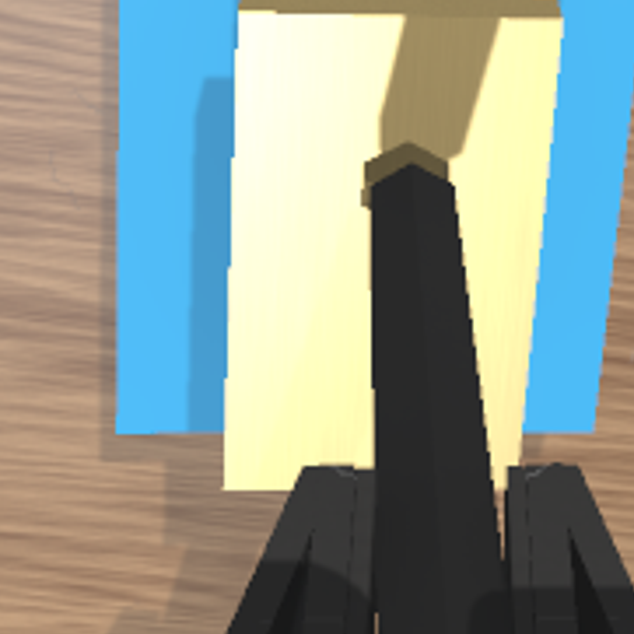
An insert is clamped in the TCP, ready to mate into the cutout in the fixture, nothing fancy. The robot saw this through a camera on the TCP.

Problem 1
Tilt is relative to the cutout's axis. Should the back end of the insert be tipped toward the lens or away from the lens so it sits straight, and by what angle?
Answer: Away from the lens, 9°
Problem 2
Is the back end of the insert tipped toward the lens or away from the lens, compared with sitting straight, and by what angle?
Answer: Toward the lens, 9°
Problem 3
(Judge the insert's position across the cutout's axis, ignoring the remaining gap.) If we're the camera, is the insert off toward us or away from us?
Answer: toward us
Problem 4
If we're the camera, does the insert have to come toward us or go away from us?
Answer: away from us
